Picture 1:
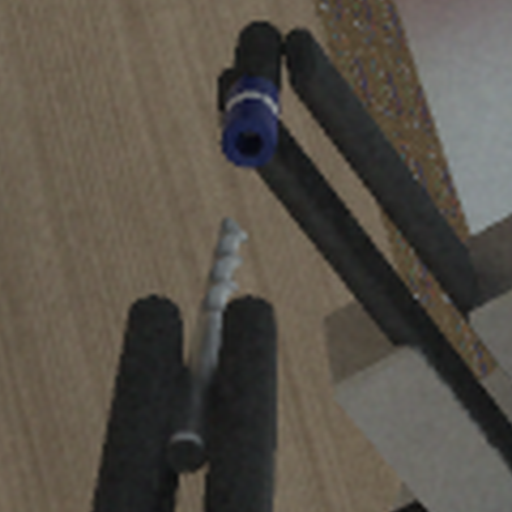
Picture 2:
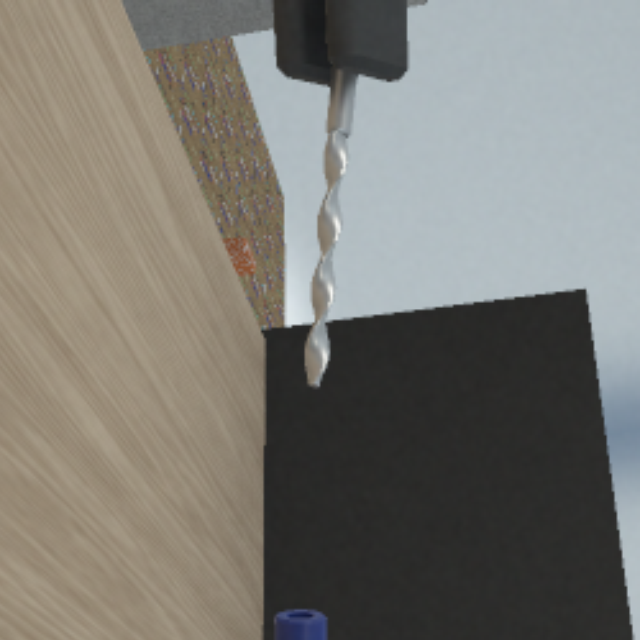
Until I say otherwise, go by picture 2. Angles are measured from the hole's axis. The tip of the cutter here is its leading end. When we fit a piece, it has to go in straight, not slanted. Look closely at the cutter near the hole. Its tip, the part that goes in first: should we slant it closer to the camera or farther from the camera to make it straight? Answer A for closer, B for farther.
B
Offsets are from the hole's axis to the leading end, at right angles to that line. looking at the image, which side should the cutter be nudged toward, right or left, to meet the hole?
left
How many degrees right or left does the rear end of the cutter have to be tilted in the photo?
6° left.
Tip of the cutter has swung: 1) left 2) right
1
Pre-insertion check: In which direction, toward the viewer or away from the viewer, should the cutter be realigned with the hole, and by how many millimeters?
Toward the viewer, 2.4 mm
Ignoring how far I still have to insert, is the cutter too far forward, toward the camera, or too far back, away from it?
It's too far back.
